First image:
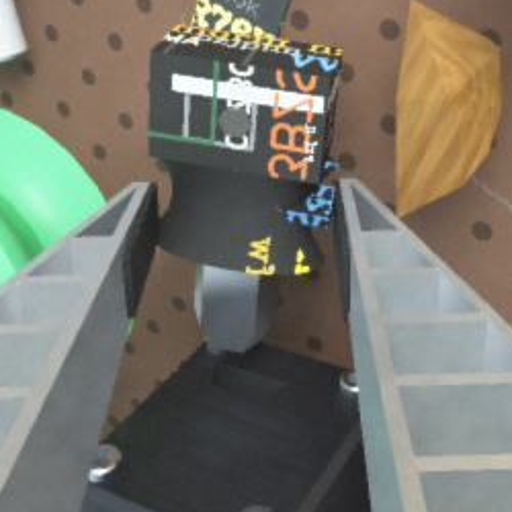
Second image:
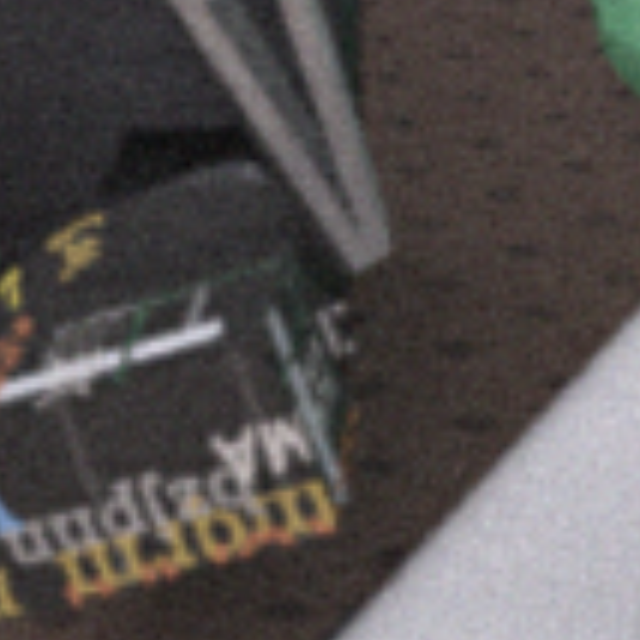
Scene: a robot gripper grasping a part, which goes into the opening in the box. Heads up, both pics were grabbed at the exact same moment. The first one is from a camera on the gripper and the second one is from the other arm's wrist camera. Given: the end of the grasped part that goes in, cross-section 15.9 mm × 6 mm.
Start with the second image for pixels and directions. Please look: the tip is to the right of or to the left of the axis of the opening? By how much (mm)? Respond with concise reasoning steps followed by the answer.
Tip at x=211, y=189, opening at x=186, y=161
Gap along the axis ≈ 8.1 mm
Pushed straight in, it lands at x=210, y=159
Its miss has a component of 24.2 px to the right
Scale that way ≈ 11.45 px/mm
Offset = 24.2 / 11.45 = 2.1 mm
=> Right, 2.1 mm
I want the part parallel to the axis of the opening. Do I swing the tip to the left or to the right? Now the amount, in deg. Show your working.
Tip at x=211, y=189
50 mm back along its center line: x=123, y=437
If it were straight, that would be at x=219, y=416
The difference has a component of 95.7 px to the left
At about 14.33 px/mm, that's 95.7 / 14.33 = 6.7 mm
Its back end leans asin(6.7 / 50) = 8° that way, so its tip points to the right
=> Left, 8 degrees
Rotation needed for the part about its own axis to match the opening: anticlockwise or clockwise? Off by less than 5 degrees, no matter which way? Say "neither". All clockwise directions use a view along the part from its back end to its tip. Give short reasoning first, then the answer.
Across its tip, its midline runs from x=161, y=204 to x=261, y=173
Matched to the opening, that would run from x=158, y=188 to x=264, y=190
So it's rolled about 19° anticlockwise
=> Clockwise
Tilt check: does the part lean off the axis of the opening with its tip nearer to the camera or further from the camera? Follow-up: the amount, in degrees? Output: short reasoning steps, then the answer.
Tip at x=211, y=189
50 mm back along its center line: x=123, y=437
If it were straight, that would be at x=219, y=416
The difference has a component of 21.0 px further from the camera
At about 13.34 px/mm, that's 21.0 / 13.34 = 1.6 mm
Its back end leans asin(1.6 / 50) = 2° that way, so its tip points nearer to the camera
=> Nearer, 2 degrees
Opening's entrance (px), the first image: x=242, y=381
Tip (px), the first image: x=229, y=344
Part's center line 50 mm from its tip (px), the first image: x=246, y=99
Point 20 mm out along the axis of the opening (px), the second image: x=186, y=237
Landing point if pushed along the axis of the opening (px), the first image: x=232, y=379
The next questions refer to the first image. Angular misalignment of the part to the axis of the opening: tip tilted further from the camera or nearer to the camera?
Further
